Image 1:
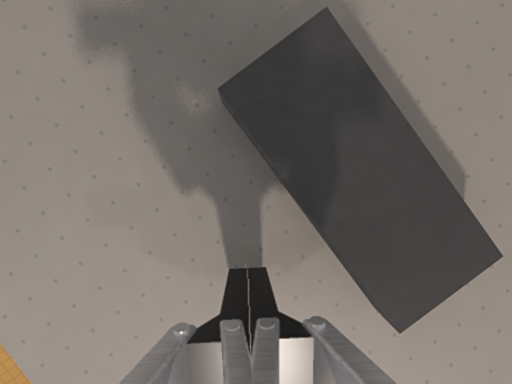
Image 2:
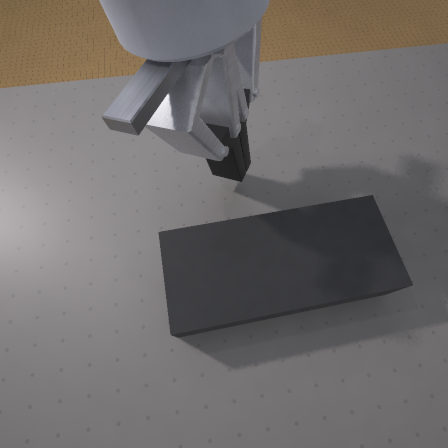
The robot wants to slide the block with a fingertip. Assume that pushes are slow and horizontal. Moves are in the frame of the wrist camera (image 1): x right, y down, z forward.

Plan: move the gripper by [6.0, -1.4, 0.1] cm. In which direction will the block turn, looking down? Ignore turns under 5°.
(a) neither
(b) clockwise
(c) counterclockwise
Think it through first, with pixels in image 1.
The push goes from [248, 289] to [389, 255].
In image 1, it goes mostly right.
The center of mass is at [353, 174].
The push's line passes below the center of mass.
Pushing right, below the center of mass, turns it counterclockwise.
Answer: c
